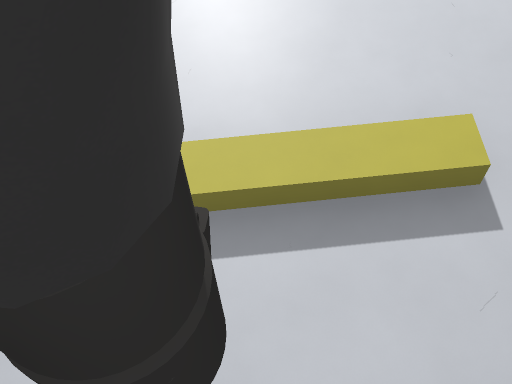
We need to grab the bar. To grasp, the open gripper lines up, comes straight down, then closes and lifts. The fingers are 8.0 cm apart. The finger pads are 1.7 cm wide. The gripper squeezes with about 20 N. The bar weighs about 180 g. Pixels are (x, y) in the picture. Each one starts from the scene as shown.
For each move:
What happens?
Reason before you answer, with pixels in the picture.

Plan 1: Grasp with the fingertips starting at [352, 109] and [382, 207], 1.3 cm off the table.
Way in: clear.
The fingers overlap it by 1.0 cm from their tips.
Width at the pads: 4.0 cm
Once gripped, the pads press on it head-on.
Weight: about 180 g
Center of mass: [319, 164], 3.2 cm horizontally from the middle of where it's gripped
The pads can hold that.
Answer: It's held firmly, and lifts cleanly.

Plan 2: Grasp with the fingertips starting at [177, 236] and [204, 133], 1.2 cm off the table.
Way in: clear.
The fingers overlap it by 1.1 cm from their tips.
Width at the pads: 4.6 cm
Once gripped, the pads press on it about 15° from head-on.
Weight: about 180 g
Center of mass: [319, 164], 8.4 cm horizontally from the middle of where it's gripped
That's more twist than the pads can resist.
Answer: It swings in the fingers, since they grip too far from its center of mass.

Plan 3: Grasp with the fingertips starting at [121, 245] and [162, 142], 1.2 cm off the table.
Way in: clear.
The fingers overlap it by 1.1 cm from their tips.
They only catch its edge, so the first finger pushes it aside.
Answer: A finger catches its edge, and pushes it aside.
